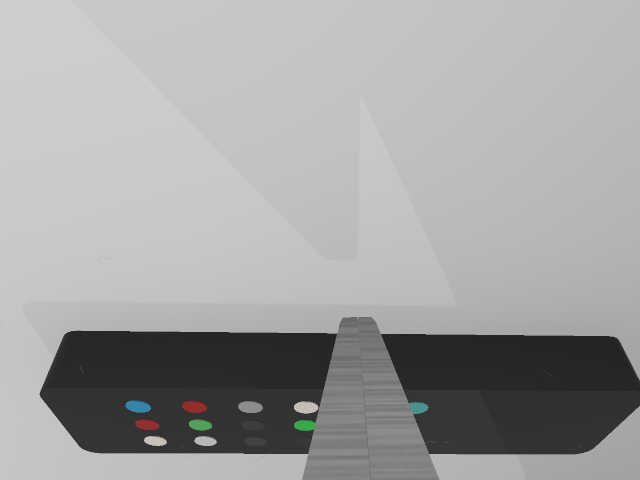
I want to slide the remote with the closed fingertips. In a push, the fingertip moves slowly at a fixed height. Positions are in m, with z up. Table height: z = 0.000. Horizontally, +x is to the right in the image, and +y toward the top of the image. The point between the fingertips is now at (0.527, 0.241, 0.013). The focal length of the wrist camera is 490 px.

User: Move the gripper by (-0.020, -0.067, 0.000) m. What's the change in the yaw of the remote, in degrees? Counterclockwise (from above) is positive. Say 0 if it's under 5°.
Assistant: 27

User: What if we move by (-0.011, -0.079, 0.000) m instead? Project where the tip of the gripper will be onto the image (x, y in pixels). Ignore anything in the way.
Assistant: (314, 448)
